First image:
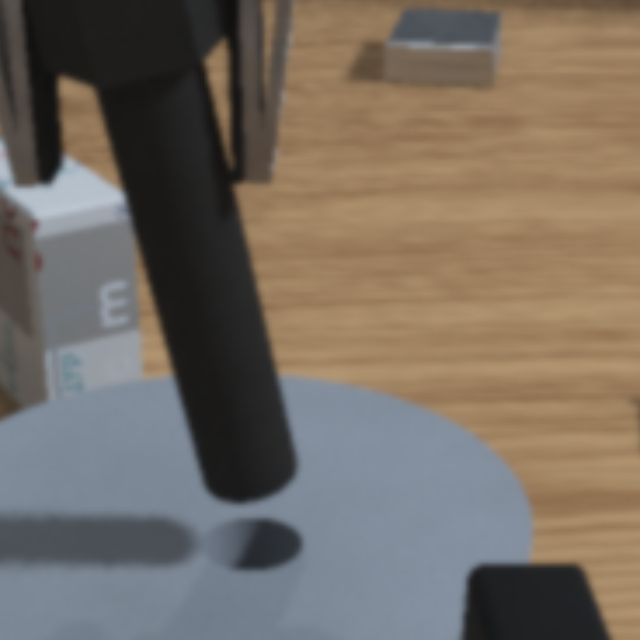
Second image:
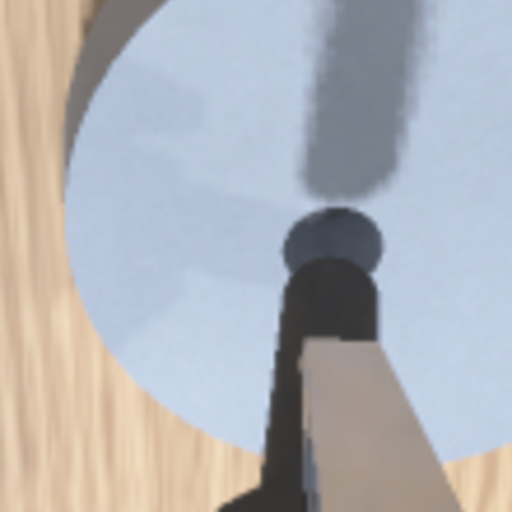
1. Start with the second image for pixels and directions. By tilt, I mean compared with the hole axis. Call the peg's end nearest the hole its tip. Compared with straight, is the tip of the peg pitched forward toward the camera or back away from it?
The tip is pitched back away from the camera.
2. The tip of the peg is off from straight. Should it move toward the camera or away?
toward
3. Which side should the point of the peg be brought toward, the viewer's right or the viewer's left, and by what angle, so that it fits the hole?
The viewer's left, 6°
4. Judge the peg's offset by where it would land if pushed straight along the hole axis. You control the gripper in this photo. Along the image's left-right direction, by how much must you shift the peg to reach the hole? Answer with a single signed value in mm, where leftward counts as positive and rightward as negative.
-1.5 mm
